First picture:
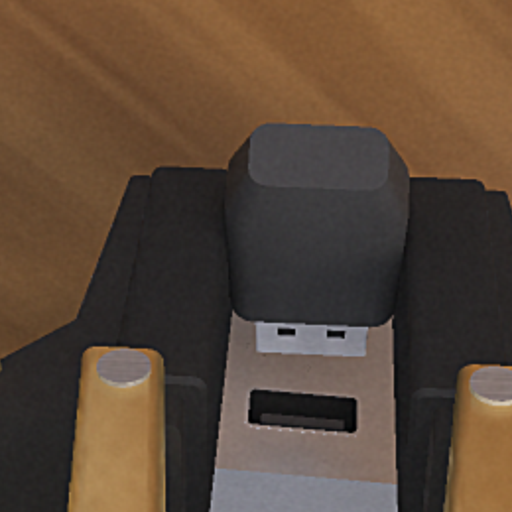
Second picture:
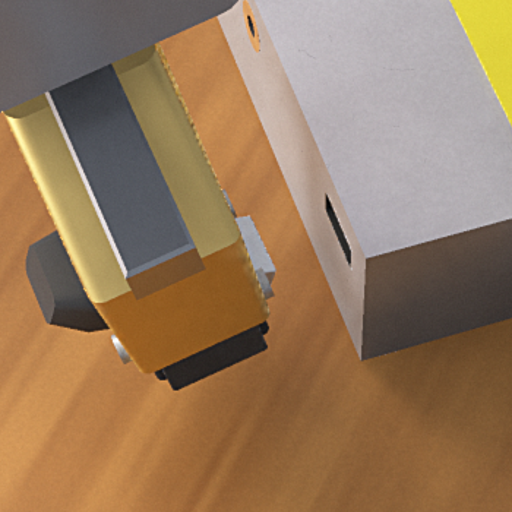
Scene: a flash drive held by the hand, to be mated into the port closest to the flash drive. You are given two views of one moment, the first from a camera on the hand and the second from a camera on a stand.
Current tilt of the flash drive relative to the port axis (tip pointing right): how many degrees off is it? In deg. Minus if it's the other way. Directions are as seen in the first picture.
2
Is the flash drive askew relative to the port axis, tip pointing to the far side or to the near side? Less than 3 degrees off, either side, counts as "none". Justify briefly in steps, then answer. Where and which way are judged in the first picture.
Tip at [311, 336]
30 mm back along its center line: [316, 201]
If it were straight, that would be at [335, 138]
The difference has a component of 56.6 px to the near side
At about 7.14 px/mm, that's 56.6 / 7.14 = 7.9 mm
Its back end leans asin(7.9 / 30) = 15° that way, so its tip points to the far side
Answer: far side
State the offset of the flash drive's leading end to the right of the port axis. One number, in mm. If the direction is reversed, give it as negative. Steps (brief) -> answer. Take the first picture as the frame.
Tip at [311, 336], port at [303, 411]
Gap along the axis ≈ 13.5 mm
Pushed straight in, it lands at [301, 411]
Its miss has a component of 1.0 px left
Scale that way ≈ 8.59 px/mm
Offset = 1.0 / 8.59 = 0.1 mm
Answer: -0.1
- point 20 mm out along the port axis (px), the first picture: [317, 297]
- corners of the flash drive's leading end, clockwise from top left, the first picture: [258, 315], [365, 320], [364, 357], [255, 352]
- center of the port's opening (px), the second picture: [338, 230]
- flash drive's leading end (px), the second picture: [260, 251]
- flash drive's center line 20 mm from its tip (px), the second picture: [147, 268]
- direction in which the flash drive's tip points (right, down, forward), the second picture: [0.88, -0.15, 0.45]
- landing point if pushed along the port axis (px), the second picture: [338, 230]
